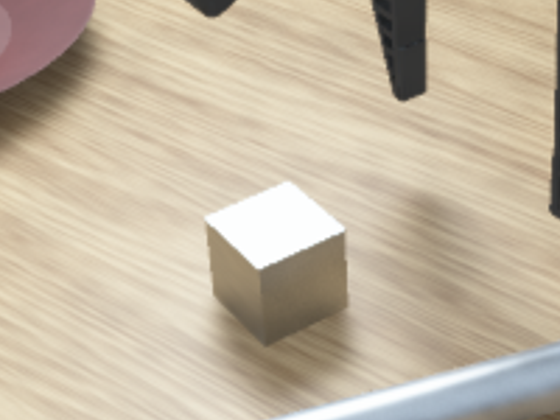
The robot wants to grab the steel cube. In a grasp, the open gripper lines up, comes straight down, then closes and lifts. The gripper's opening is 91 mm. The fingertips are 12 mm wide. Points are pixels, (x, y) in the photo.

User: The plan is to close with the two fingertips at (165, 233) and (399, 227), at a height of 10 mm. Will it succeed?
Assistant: No.
